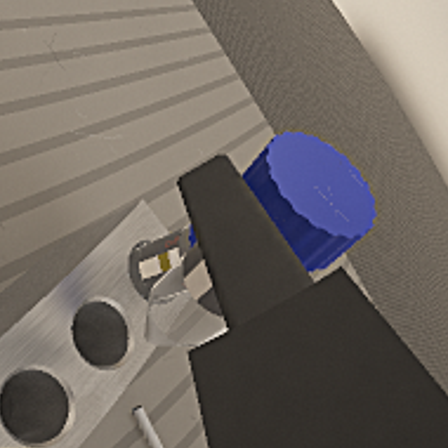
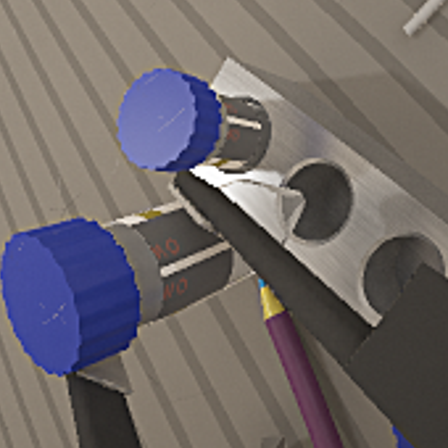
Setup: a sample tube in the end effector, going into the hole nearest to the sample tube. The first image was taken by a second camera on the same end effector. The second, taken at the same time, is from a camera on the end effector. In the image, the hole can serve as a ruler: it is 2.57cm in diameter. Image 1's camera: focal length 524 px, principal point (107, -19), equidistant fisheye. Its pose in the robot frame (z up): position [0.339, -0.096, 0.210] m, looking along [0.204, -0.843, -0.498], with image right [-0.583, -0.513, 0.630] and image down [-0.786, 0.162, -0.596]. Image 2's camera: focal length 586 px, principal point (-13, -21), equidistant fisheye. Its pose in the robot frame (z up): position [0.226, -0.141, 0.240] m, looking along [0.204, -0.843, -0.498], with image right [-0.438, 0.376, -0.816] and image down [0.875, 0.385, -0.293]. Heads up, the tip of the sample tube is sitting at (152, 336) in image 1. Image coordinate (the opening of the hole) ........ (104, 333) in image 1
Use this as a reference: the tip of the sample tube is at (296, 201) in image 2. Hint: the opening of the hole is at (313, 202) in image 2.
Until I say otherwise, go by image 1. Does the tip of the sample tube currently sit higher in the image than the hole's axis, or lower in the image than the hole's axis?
lower
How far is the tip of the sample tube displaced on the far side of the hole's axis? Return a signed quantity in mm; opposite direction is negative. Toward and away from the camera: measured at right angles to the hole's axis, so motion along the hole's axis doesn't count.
-1.8
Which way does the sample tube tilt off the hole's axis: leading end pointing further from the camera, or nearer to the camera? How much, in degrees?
further, 12 degrees
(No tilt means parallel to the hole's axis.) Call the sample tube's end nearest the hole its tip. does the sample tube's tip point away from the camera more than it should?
yes
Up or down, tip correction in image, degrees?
Up 15°
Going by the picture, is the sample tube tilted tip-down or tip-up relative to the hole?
tip-down
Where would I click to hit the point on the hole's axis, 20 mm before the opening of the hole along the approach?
(142, 323)
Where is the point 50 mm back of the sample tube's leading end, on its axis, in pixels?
(239, 263)
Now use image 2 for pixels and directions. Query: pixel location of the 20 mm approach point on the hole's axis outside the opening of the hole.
(286, 201)
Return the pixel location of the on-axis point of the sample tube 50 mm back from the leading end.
(169, 258)
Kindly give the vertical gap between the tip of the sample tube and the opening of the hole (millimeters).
24.7 mm
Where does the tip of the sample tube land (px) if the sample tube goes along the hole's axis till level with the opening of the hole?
(329, 201)
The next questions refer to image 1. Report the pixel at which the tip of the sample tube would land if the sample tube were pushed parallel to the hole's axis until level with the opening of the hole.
(103, 347)
